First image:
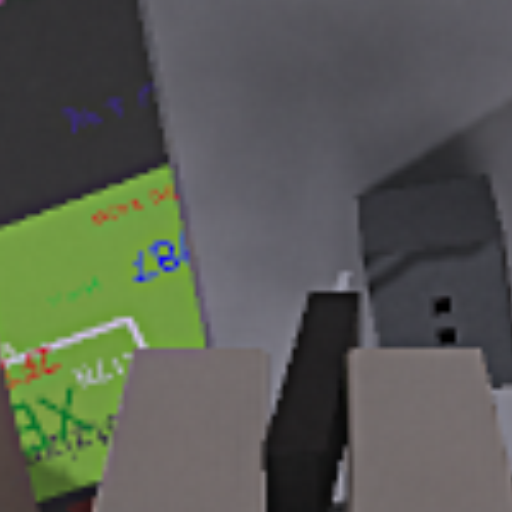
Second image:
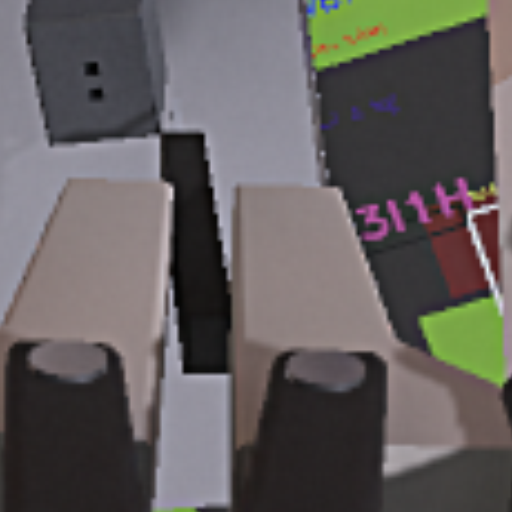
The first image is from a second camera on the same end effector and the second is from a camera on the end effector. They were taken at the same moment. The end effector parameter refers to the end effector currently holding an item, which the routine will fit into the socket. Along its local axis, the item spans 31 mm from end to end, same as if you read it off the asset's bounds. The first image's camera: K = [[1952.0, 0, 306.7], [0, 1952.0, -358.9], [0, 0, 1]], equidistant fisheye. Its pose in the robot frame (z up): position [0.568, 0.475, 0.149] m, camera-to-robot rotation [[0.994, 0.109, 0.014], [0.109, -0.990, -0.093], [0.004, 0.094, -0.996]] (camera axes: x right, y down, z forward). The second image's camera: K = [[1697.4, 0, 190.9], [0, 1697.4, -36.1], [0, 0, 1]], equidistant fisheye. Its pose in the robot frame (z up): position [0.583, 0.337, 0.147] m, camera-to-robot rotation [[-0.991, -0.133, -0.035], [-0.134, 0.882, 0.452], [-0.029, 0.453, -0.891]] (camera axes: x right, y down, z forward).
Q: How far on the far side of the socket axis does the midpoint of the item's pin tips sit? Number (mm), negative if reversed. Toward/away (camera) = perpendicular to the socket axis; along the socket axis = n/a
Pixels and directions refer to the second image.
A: +2
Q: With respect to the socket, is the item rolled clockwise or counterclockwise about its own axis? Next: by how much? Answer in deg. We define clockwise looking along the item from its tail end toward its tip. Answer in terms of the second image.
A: Unclear from this view: somewhere between 13° clockwise and 17° counterclockwise. A closer look or another angle would help.
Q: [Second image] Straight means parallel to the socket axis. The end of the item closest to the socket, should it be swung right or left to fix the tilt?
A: It should be swung right.
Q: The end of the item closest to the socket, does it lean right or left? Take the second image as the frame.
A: It leans left.
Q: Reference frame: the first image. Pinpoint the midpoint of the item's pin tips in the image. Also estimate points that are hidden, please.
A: [345, 291]
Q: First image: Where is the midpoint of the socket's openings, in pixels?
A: [444, 321]
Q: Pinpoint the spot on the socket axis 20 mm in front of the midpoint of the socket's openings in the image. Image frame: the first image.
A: [466, 453]
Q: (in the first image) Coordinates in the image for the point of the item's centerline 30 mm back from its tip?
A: [295, 486]
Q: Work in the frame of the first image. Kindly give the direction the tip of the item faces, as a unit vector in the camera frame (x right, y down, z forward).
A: [0.11, -0.07, 0.99]
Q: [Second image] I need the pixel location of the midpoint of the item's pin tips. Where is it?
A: [174, 112]
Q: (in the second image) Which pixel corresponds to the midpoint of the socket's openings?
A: [93, 82]
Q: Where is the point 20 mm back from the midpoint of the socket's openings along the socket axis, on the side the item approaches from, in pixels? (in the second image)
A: [73, 213]
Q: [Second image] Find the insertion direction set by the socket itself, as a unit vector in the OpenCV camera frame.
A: [0.03, -0.45, 0.89]
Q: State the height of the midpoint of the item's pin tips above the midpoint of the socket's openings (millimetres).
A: 0 mm
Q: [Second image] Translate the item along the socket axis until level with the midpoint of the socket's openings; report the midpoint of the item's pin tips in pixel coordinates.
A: [174, 111]
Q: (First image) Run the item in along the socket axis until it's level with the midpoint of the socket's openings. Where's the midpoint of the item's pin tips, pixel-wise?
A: [345, 290]
